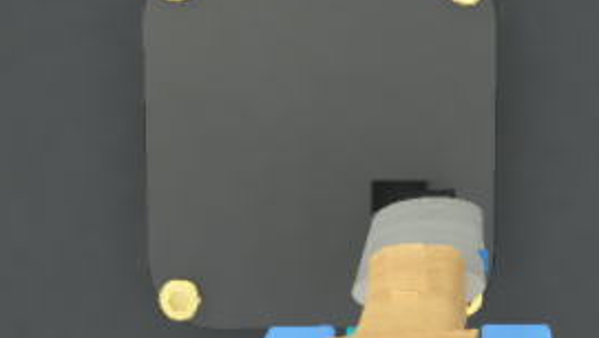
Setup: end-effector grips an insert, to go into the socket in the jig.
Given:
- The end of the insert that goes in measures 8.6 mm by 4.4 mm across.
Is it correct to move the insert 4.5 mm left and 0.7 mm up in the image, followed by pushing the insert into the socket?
No. Tilt the insert's rear end 8 deg right and 13 deg up in the image, pivoting on its tip. Twist it 6 deg clockwise, as seen from its rear end. Then make that move, and push it straight in.
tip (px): (429, 202)
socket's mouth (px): (400, 197)
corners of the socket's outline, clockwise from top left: (372, 181), (429, 181), (429, 213), (372, 213)
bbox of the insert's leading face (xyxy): [403, 188, 455, 216]
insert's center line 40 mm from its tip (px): (416, 304)
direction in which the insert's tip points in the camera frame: [0.06, -0.32, 0.95]
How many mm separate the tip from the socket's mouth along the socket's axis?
Unclear from nearly end-on: probably 0 to 14 mm. A side view would settle it.
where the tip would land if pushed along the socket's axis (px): (427, 201)
